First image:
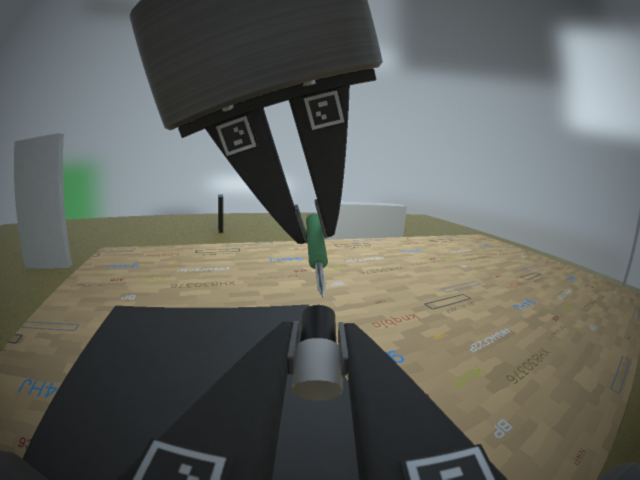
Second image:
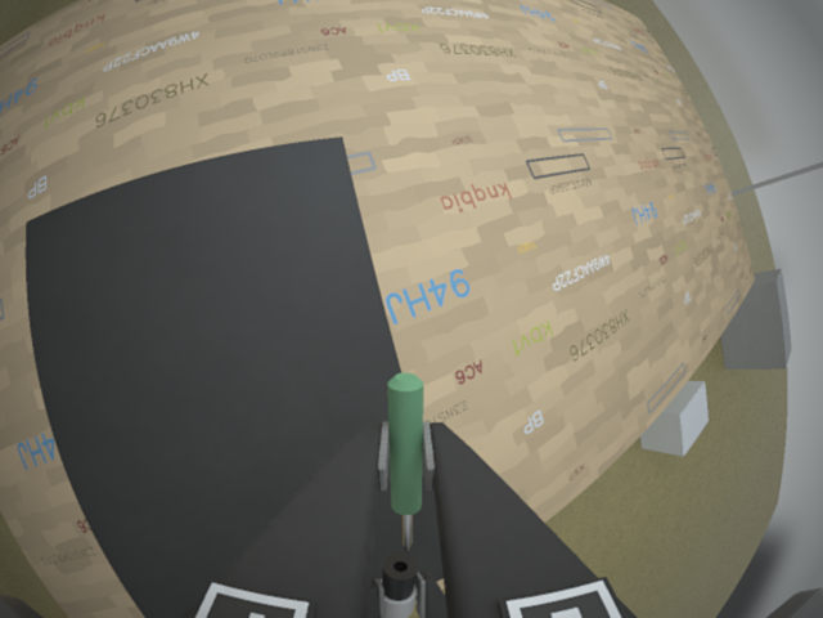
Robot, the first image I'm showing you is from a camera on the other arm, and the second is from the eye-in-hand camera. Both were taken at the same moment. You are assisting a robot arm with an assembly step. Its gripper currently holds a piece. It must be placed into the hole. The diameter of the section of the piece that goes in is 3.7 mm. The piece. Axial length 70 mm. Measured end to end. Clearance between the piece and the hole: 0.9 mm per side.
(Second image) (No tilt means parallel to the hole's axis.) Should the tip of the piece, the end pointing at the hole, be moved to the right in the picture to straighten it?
No
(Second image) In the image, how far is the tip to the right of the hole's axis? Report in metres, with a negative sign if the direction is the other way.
0.0015
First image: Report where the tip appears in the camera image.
x=322, y=296
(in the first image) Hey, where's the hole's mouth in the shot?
x=318, y=315
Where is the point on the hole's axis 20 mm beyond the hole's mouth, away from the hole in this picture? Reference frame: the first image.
x=319, y=281
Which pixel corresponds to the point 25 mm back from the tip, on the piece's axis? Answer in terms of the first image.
x=318, y=261
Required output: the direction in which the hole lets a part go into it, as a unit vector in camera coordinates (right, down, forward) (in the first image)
[-0.01, 0.55, -0.83]
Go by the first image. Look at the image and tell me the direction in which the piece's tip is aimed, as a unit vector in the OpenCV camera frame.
[0.08, 0.53, -0.84]
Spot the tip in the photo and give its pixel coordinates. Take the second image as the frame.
x=406, y=551
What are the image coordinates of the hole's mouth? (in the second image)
x=400, y=566
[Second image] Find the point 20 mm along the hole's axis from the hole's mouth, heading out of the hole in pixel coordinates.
x=405, y=534
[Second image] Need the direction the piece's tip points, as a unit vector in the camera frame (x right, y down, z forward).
[-0.01, 0.98, 0.21]
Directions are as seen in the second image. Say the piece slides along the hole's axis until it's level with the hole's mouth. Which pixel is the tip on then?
x=404, y=566
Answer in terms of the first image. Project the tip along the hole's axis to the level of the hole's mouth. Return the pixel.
x=322, y=315
